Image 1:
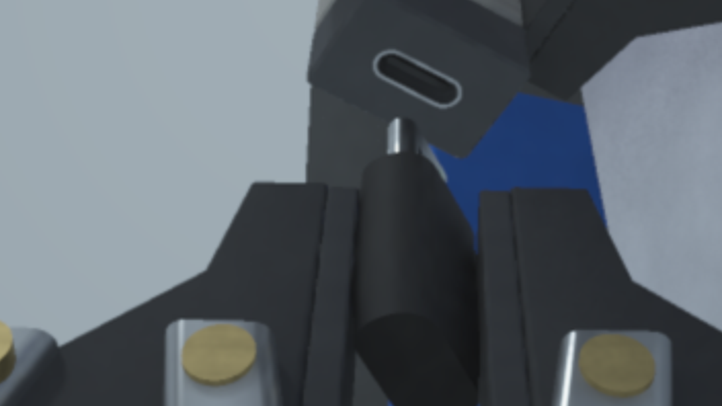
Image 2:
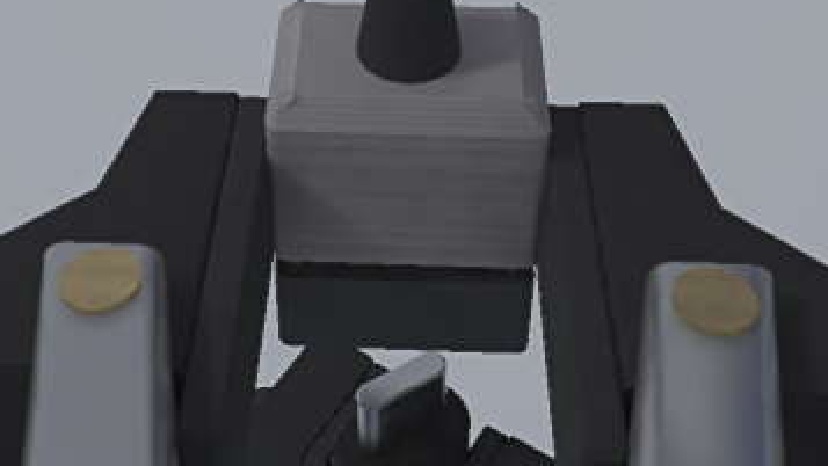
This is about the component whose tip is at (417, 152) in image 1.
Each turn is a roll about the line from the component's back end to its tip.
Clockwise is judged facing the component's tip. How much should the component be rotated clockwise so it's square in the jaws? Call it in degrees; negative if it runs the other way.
-26
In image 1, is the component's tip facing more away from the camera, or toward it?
Away
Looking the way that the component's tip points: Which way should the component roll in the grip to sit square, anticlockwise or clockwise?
Clockwise
